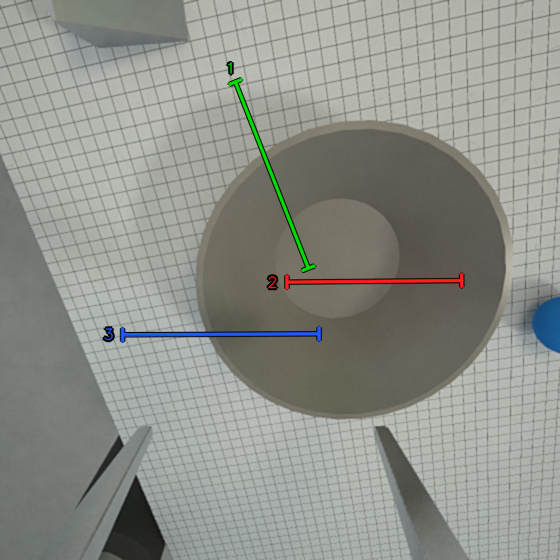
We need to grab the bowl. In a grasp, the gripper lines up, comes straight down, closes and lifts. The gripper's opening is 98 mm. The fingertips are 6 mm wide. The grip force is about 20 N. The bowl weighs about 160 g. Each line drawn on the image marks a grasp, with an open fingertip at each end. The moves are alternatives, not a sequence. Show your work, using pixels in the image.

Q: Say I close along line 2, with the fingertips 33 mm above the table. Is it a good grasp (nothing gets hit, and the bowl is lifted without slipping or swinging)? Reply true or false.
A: Open fingertips: (286, 282) and (461, 280)
Way in: a finger hits the bowl at (491, 298).
Answer: false

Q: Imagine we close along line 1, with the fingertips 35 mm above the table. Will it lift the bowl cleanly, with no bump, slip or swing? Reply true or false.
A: Open fingertips: (235, 81) and (308, 268)
Way in: clear.
The fingers overlap it by 22 mm from their tips.
Width at the pads: 18 mm
Once gripped, the pads press on it about 25° from head-on.
Weight: about 160 g
Center of mass: (342, 271), 70 mm horizontally from the middle of where it's gripped
That's more twist than the pads can resist.
Answer: false
